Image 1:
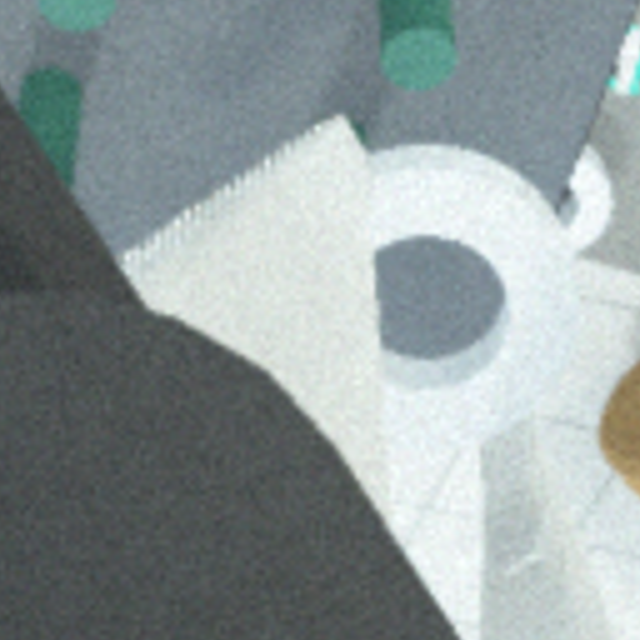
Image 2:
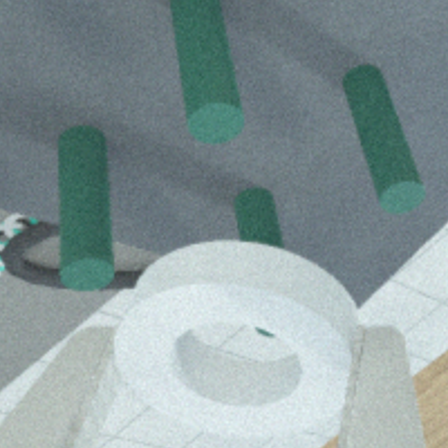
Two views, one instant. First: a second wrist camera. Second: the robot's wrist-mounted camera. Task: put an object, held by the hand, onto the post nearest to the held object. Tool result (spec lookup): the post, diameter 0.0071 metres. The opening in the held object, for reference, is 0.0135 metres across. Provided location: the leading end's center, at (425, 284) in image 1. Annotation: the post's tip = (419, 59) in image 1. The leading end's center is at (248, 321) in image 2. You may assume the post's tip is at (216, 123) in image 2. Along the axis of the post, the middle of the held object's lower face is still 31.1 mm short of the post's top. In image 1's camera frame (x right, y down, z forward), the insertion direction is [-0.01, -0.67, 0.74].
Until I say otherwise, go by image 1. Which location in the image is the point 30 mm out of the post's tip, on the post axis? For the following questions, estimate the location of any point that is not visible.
(435, 274)
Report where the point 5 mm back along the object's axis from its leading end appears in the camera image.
(425, 308)
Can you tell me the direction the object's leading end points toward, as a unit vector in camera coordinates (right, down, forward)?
[0.04, -0.38, 0.92]
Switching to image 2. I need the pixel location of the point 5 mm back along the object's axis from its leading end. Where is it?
(238, 357)
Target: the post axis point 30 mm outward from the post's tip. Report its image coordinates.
(248, 307)
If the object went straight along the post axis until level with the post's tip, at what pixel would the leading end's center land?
(215, 129)
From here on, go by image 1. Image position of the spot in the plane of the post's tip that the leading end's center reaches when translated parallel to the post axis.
(409, 61)
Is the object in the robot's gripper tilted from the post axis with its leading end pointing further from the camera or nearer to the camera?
further
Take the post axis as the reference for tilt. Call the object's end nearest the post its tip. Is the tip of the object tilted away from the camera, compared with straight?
Yes
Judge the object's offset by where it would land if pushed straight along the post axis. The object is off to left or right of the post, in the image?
Left
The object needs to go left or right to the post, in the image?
Right
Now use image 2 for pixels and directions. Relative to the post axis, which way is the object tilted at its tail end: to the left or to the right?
left
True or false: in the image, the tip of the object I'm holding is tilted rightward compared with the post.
True
